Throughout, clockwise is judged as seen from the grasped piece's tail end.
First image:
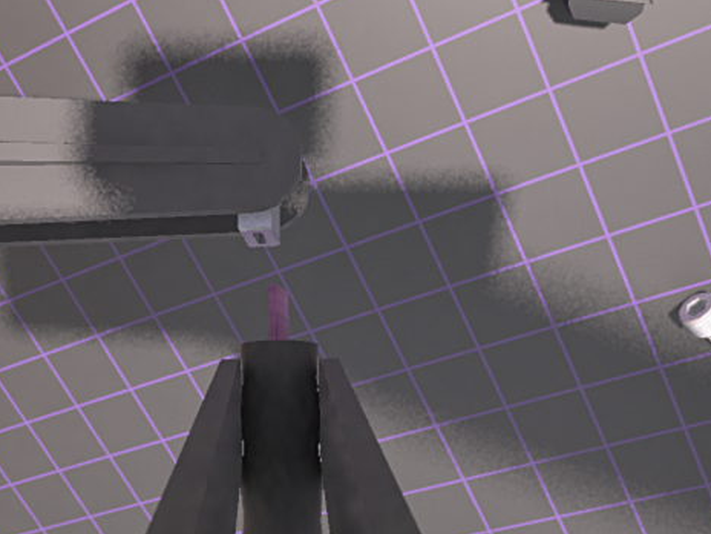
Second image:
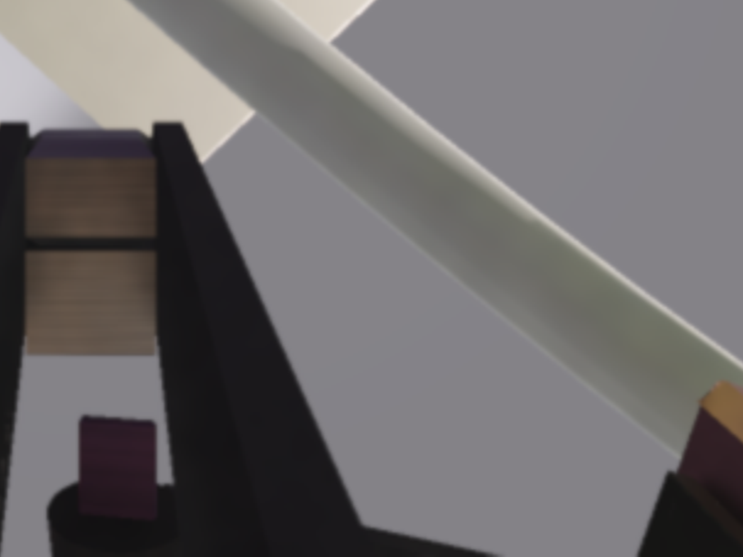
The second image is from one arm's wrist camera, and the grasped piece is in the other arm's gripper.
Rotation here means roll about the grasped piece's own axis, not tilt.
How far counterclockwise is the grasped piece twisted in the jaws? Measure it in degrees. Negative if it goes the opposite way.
15
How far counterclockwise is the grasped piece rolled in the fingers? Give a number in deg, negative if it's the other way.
15
